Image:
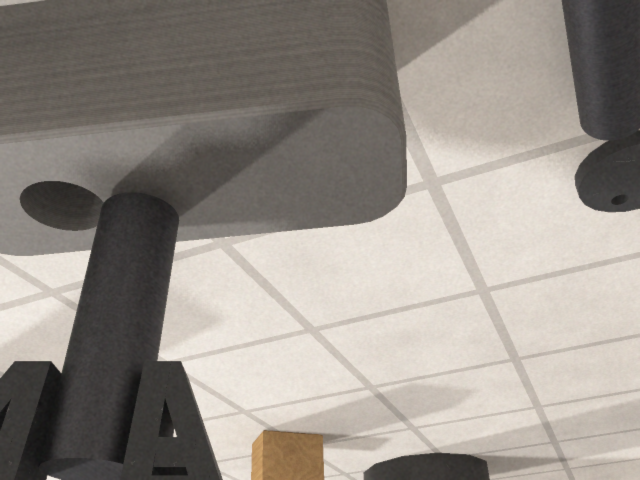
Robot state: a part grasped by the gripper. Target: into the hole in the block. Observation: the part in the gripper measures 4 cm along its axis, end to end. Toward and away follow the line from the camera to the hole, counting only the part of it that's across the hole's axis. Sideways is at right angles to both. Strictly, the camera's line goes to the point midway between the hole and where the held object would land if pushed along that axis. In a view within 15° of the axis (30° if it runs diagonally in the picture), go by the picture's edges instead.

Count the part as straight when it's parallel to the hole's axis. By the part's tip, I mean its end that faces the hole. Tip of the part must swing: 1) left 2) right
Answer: 1
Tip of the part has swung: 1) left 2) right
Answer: 2
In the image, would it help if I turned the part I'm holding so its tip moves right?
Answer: No
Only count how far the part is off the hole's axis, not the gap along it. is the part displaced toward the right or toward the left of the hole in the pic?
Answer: toward the right
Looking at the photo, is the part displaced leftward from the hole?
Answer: No
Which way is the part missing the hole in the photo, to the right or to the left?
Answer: It's missing it to the right.
